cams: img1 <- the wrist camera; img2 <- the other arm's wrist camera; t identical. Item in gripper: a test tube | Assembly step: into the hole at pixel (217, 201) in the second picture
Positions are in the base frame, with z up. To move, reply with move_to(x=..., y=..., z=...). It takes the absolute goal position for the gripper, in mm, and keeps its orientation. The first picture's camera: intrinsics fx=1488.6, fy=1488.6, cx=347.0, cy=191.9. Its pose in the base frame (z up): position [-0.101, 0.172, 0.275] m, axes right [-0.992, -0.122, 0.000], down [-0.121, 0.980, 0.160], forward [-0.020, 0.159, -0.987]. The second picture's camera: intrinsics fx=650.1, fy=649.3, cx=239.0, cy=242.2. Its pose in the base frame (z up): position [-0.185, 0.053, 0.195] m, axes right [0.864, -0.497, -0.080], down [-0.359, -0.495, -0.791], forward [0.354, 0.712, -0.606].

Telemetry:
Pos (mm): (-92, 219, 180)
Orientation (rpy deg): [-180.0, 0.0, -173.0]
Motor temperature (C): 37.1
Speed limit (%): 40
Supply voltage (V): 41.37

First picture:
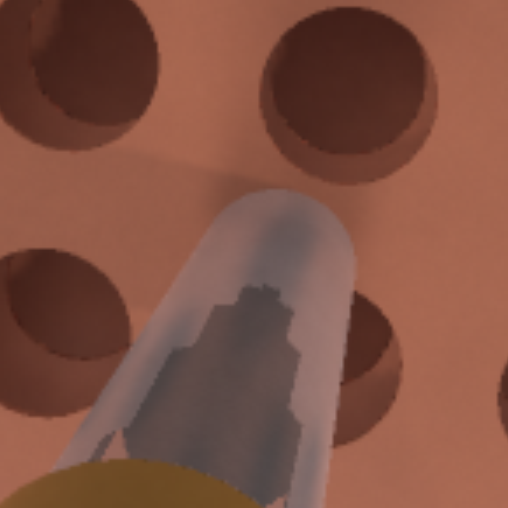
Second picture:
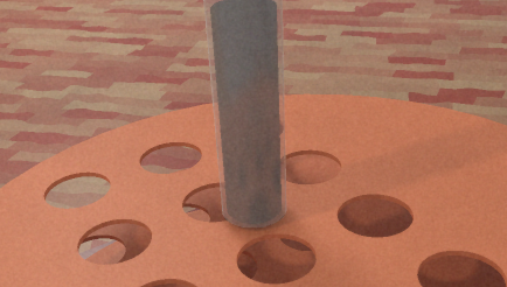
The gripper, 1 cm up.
move_to(x=-92, y=219, z=190)

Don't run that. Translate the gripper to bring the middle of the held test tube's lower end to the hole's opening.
move_to(x=-99, y=233, z=179)
